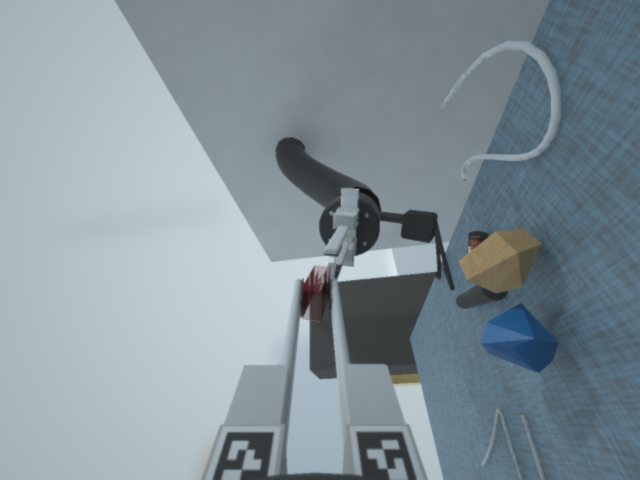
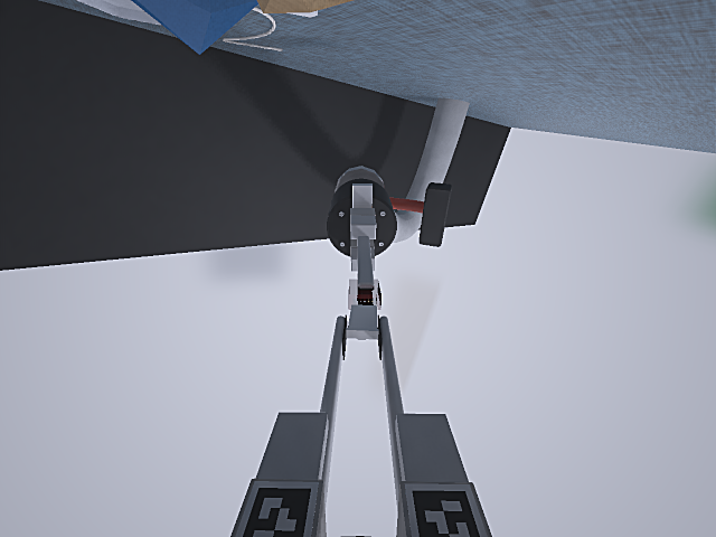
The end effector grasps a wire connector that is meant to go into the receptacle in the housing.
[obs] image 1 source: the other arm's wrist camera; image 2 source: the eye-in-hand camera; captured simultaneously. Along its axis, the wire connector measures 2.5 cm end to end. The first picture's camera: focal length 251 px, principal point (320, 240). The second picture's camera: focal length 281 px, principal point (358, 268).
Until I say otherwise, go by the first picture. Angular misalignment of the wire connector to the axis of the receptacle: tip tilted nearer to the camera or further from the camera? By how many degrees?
Nearer, 7 degrees
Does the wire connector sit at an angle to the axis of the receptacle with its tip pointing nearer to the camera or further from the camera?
Nearer
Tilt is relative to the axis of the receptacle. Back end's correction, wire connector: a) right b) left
a
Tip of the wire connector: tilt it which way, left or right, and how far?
5° to the left
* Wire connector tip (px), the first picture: (330, 272)
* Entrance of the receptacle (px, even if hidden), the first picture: (322, 280)
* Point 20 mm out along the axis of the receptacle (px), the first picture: (328, 267)
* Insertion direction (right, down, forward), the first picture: [-0.22, 0.32, -0.92]
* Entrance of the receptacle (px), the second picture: (364, 302)
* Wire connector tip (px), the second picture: (364, 308)
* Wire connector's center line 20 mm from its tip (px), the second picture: (362, 329)
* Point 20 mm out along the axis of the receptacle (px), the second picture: (366, 317)
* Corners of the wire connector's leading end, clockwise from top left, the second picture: (351, 304), (377, 305), (377, 312), (351, 311)
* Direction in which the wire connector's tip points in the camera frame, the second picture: [0.07, -0.43, 0.90]
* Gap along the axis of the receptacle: 14.3 mm
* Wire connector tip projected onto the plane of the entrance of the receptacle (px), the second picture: (363, 298)
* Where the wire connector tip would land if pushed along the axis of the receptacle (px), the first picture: (326, 282)
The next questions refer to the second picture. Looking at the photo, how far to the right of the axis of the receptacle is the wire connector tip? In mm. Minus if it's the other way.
-0.7
